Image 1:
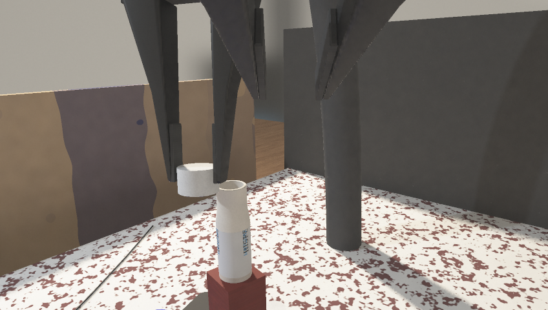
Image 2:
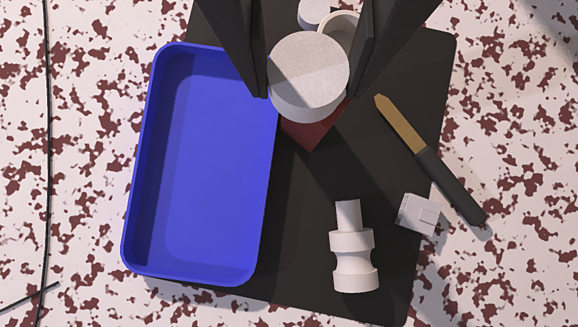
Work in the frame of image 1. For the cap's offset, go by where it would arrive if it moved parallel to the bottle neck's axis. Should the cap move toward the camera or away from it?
away

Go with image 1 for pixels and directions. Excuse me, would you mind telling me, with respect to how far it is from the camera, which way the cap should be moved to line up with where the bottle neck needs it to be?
Farther from the camera

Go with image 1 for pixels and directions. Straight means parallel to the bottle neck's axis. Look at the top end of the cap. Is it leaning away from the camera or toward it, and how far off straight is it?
Away from the camera, 6 degrees

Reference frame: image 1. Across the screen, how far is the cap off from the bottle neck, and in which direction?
21.6 mm to the left

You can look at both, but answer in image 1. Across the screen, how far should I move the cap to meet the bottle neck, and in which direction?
21.6 mm to the right

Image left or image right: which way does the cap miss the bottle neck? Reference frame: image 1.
Image left
